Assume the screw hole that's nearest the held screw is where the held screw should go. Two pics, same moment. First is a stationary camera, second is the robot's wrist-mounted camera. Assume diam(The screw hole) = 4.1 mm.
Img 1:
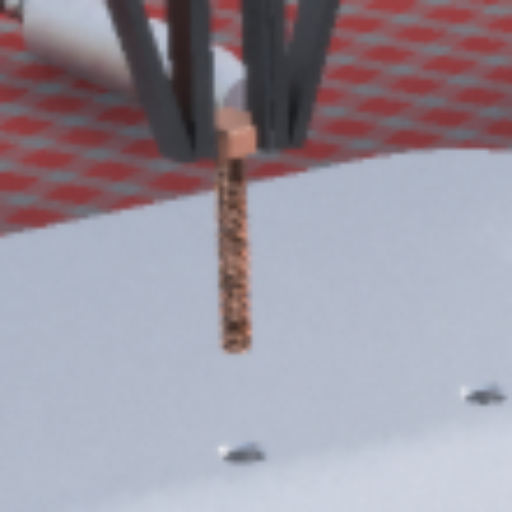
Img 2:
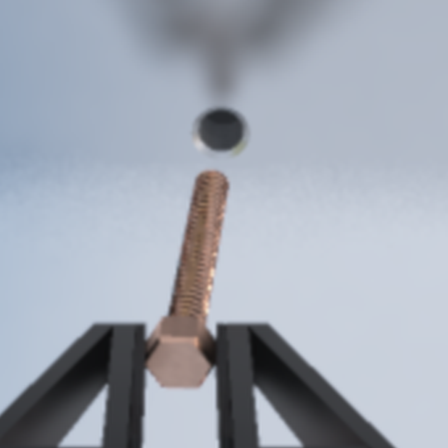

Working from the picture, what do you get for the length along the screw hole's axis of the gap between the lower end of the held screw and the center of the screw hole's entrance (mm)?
10.7

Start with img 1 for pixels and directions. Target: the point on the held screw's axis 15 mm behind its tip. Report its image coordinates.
[231, 205]

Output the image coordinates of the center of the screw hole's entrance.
[243, 452]

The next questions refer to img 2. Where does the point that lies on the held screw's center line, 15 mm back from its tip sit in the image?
[192, 291]

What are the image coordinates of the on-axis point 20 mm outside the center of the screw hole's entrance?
[211, 236]

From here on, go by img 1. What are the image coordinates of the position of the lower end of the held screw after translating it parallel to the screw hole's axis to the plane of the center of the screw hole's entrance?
[240, 452]

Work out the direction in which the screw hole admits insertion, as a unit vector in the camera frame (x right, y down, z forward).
[-0.02, 0.85, 0.52]

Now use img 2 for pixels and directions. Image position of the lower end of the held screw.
[212, 183]

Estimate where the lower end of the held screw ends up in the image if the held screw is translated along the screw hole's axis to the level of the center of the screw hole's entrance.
[217, 131]

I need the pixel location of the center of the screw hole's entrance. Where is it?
[220, 133]

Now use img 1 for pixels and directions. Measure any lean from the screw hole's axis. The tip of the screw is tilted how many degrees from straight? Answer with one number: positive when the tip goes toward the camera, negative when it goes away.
-8°

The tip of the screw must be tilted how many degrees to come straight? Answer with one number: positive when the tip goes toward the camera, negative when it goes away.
+8°

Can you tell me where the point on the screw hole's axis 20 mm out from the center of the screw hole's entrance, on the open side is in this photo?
[236, 254]

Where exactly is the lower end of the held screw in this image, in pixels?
[235, 347]

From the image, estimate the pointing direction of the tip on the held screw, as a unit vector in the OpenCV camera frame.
[-0.04, 0.77, 0.64]
